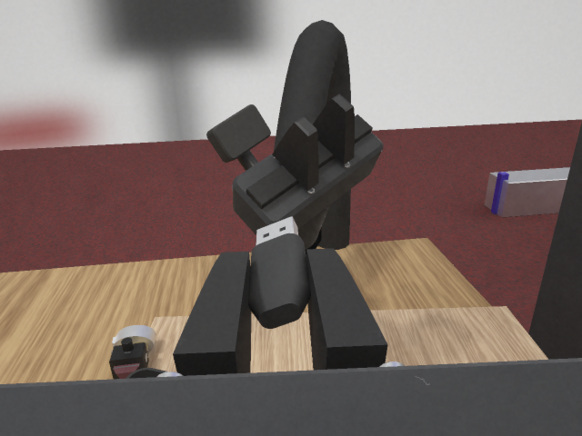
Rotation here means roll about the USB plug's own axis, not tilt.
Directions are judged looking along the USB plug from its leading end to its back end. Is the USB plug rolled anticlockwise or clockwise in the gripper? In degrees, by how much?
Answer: clockwise, 22 degrees

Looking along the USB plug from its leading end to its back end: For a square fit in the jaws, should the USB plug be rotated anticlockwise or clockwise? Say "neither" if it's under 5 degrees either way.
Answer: anticlockwise

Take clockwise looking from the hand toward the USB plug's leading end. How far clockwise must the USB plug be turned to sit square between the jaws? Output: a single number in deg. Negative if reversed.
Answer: 22

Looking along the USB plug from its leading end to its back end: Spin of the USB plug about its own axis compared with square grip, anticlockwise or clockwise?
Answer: clockwise
